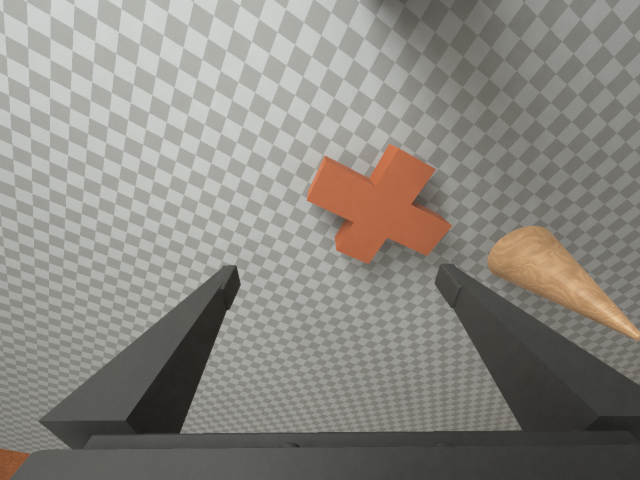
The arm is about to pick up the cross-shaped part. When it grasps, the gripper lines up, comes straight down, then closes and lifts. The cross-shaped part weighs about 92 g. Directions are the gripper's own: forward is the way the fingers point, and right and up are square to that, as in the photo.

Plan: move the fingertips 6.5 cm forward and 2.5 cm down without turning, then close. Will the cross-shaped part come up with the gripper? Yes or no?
No

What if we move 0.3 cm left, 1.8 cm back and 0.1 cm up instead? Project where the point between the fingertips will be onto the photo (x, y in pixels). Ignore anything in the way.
(335, 295)
